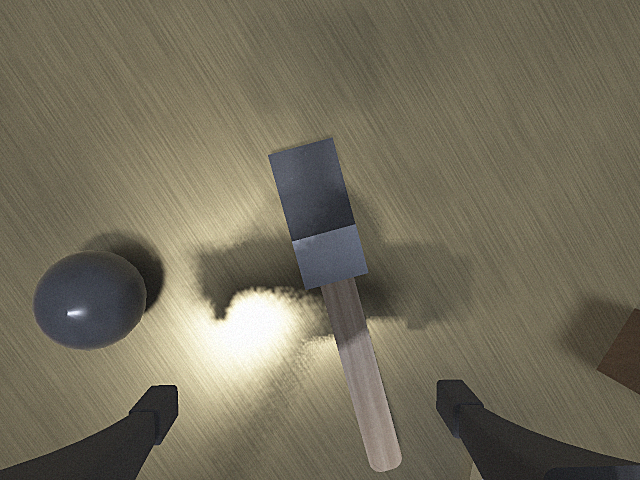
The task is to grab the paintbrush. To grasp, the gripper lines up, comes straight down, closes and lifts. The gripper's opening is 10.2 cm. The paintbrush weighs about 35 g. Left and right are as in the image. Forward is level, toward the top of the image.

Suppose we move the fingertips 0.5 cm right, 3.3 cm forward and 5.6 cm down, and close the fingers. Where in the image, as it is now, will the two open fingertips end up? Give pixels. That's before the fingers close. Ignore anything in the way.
(221, 287) and (413, 285)

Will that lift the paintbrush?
Yes

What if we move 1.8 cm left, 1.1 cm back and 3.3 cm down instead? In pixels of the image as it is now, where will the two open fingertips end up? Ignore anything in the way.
(163, 388) and (376, 384)

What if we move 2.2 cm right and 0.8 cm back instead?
(235, 418) and (489, 412)

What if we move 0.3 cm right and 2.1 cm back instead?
(188, 451) and (443, 445)
